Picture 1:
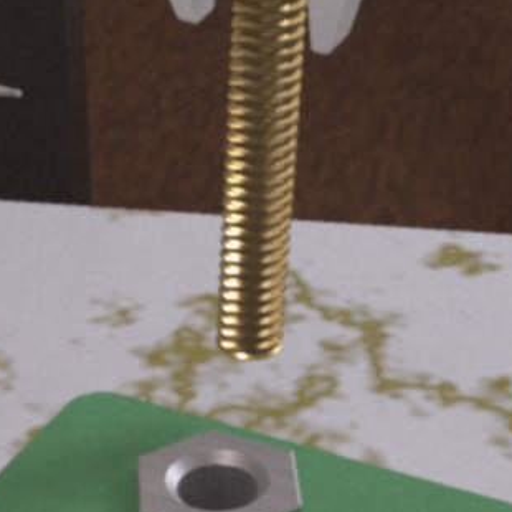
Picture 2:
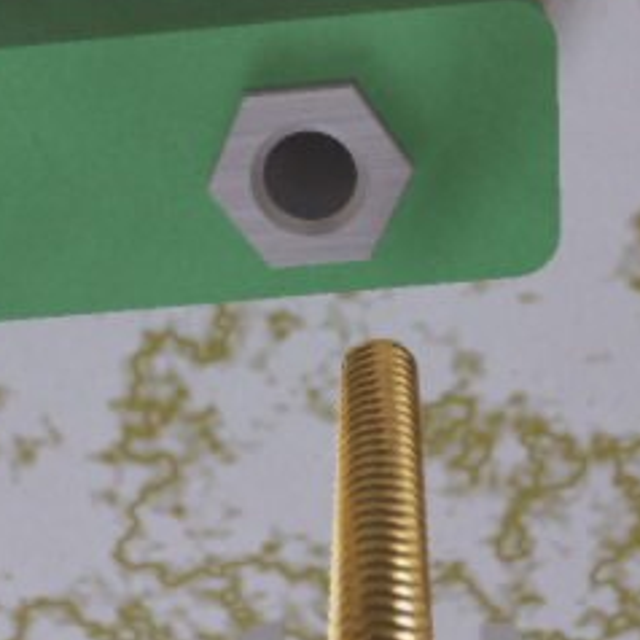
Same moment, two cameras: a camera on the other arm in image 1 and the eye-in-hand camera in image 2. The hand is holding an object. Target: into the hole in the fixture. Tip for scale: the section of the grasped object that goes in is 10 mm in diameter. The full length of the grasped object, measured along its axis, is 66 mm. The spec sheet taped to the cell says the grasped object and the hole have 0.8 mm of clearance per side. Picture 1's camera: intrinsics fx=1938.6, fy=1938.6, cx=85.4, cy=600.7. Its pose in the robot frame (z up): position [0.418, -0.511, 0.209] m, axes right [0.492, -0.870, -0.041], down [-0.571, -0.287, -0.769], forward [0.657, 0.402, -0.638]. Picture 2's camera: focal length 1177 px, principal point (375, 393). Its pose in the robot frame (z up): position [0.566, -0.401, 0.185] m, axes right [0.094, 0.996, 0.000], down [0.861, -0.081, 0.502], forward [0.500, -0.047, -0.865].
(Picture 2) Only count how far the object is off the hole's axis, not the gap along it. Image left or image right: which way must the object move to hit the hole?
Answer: Image left
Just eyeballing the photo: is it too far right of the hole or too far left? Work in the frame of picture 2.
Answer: It's too far right.
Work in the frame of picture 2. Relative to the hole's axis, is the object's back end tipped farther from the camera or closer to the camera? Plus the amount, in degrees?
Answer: 5 deg farther
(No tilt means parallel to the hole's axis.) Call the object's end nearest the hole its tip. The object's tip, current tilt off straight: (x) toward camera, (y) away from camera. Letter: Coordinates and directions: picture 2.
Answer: x
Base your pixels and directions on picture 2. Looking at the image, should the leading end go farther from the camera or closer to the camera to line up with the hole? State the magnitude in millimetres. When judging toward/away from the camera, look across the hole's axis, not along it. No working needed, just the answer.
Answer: 21.7 mm closer
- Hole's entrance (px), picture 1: (217, 479)
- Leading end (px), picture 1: (248, 346)
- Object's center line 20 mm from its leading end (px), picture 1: (256, 219)
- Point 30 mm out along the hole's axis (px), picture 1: (217, 292)
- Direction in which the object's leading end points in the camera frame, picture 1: [-0.01, 0.81, 0.58]
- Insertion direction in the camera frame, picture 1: [0.04, 0.77, 0.64]
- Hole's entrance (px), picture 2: (309, 180)
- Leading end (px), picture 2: (379, 369)
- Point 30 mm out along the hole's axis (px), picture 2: (295, 284)
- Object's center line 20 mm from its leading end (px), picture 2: (380, 468)
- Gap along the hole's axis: 7.0 mm
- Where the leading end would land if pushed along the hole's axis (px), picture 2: (379, 343)
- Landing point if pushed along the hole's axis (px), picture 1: (248, 386)
